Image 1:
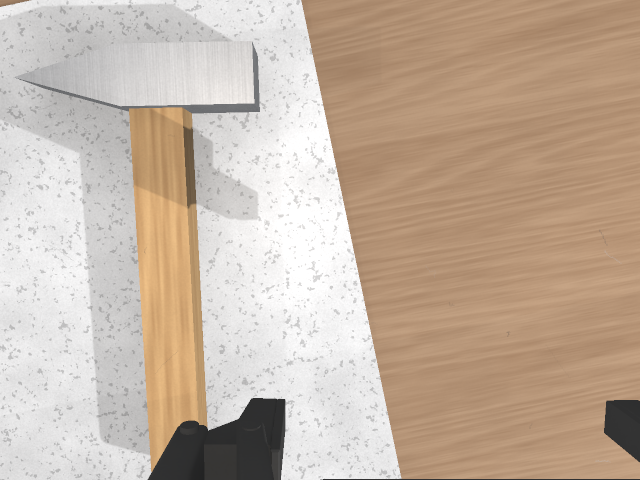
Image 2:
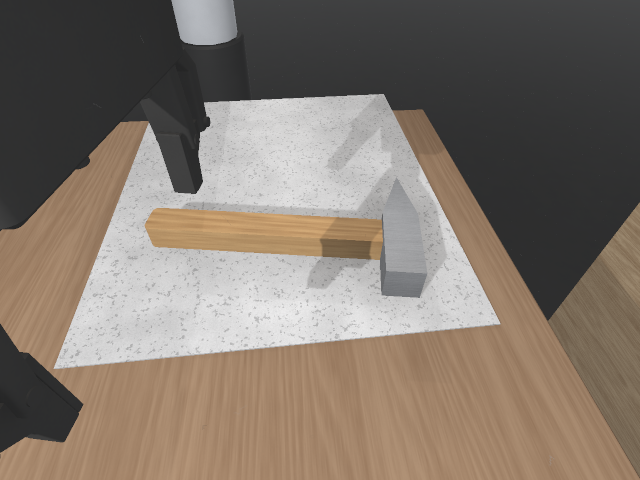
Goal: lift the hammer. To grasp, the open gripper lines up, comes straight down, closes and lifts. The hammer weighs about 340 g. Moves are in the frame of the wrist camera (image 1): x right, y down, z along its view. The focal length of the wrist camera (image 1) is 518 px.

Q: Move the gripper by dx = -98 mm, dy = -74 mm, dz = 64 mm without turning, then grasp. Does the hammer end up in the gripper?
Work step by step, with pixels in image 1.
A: Open fingertips: (60, 184) and (288, 188)
Their height above the table: 9 mm
Way in: clear.
The fingers overlap it by 9 mm from their tips.
Width at the pads: 21 mm
Once gripped, the pads press on it about 5° from head-on.
Weight: about 340 g
Center of mass: (166, 103), 34 mm horizontally from the middle of where it's gripped
The pads can hold that.
Answer: Yes.

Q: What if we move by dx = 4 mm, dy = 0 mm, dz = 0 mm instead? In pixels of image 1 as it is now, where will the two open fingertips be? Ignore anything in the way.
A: (299, 415) and (618, 416)
